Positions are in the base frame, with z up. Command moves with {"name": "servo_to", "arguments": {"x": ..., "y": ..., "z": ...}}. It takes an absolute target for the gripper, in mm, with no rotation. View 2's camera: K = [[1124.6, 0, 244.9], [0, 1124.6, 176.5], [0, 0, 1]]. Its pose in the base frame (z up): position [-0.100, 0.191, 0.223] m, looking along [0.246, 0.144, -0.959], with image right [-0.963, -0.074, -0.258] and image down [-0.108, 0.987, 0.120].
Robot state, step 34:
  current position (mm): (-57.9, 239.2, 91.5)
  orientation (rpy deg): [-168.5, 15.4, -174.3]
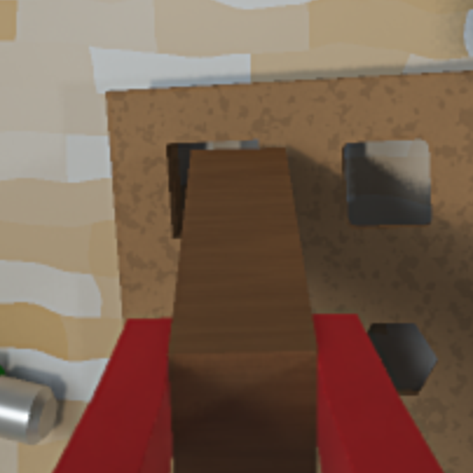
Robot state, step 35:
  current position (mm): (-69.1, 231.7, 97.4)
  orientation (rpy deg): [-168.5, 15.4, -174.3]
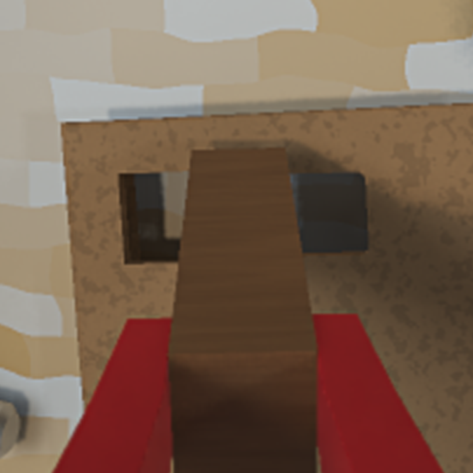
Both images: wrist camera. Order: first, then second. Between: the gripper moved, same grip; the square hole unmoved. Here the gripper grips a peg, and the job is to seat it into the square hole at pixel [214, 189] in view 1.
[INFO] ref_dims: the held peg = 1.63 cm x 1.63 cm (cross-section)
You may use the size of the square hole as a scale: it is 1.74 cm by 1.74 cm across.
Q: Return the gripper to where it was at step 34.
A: {"name": "servo_to", "arguments": {"x": -57.9, "y": 239.2, "z": 91.5}}
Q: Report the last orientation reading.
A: [-168.5, 15.4, -174.3]
